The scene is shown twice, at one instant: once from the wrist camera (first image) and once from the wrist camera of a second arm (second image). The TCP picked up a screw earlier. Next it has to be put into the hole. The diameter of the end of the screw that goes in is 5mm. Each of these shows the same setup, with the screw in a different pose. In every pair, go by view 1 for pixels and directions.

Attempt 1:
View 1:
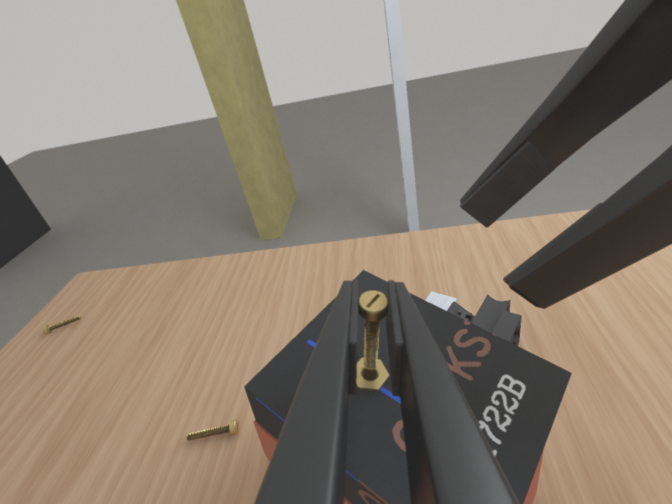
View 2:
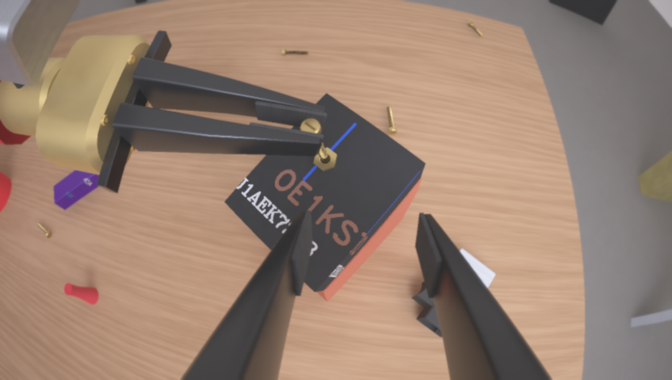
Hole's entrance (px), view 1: (369, 373)
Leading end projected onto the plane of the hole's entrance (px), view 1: (369, 373)
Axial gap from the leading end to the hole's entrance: 0.0056 m

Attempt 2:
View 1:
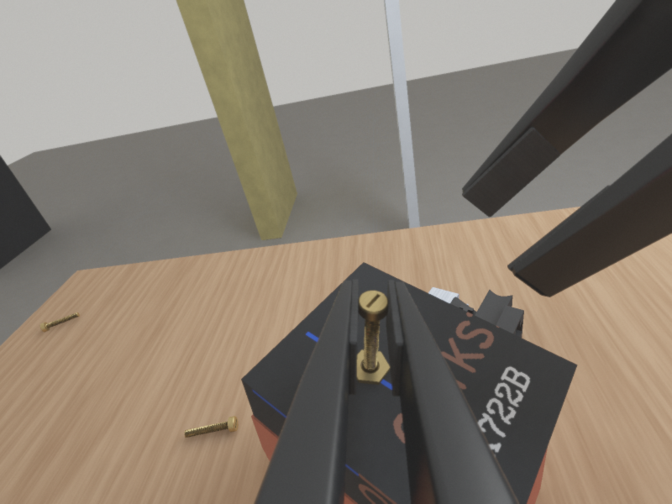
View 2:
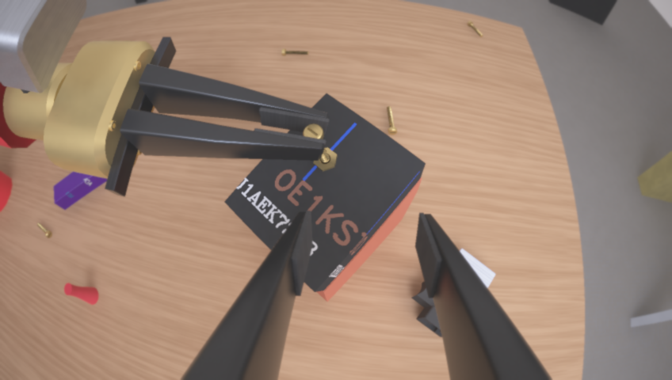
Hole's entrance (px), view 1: (370, 365)
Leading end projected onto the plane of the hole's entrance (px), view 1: (370, 364)
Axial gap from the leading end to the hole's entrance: 0.0002 m

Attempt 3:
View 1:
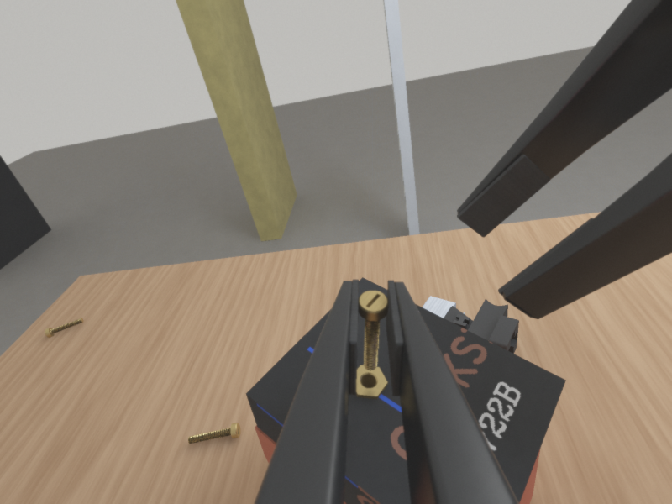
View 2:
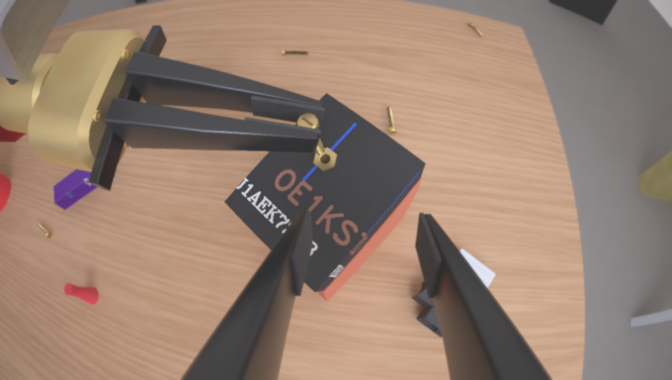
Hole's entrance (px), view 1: (368, 380)
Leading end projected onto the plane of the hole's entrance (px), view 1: (369, 381)
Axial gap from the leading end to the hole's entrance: 0.0109 m

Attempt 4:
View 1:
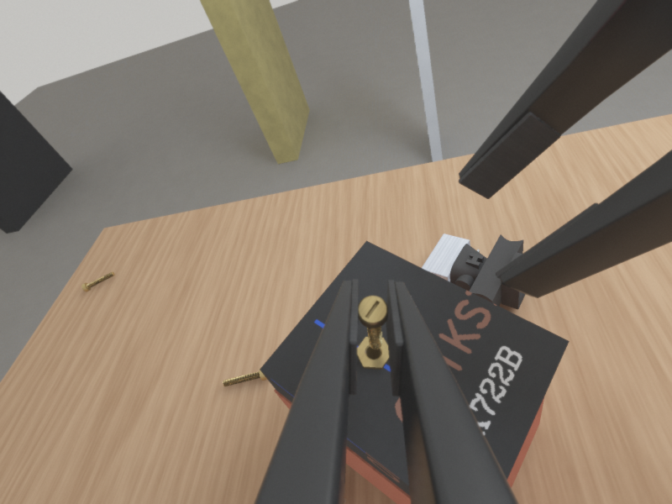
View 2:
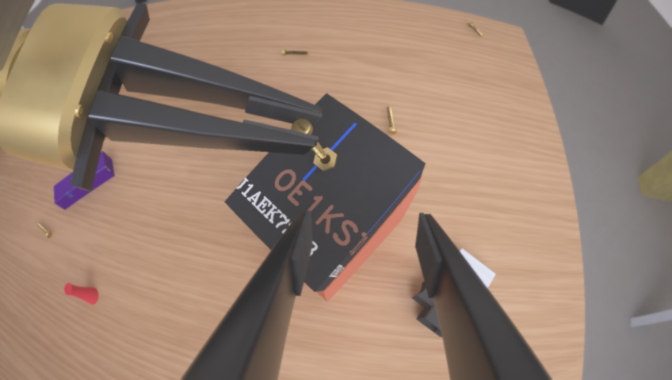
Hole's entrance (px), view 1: (373, 351)
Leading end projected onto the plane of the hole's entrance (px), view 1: (376, 351)
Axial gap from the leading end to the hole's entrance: 0.0084 m
